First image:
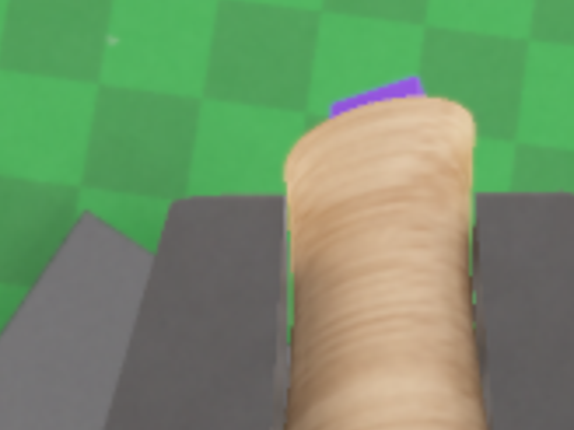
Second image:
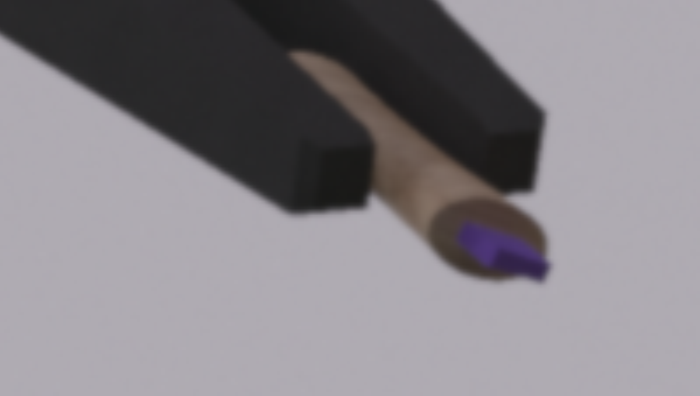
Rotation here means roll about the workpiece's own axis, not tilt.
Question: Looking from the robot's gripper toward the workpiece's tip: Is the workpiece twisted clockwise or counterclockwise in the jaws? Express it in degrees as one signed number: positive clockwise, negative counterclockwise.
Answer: -21

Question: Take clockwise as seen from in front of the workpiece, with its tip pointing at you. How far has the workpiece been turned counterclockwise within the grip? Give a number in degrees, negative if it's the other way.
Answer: -21

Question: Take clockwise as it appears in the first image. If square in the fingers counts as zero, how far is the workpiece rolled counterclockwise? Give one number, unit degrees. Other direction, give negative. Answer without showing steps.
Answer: 21
